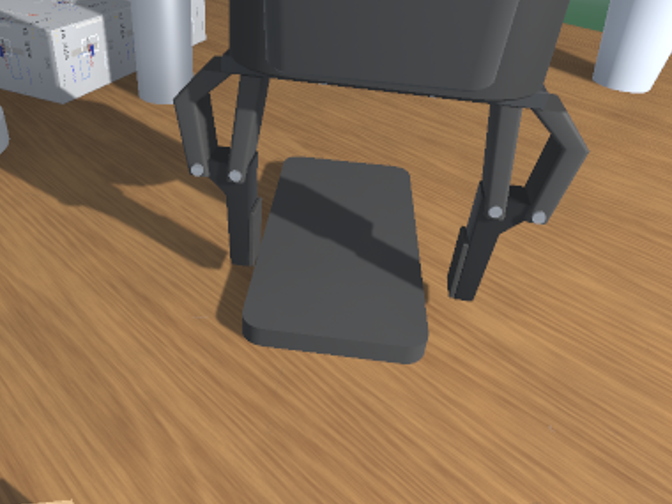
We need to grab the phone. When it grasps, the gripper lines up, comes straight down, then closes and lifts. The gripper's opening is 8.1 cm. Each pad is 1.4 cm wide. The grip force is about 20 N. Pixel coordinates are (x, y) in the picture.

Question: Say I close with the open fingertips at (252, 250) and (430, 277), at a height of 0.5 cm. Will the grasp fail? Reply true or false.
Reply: false
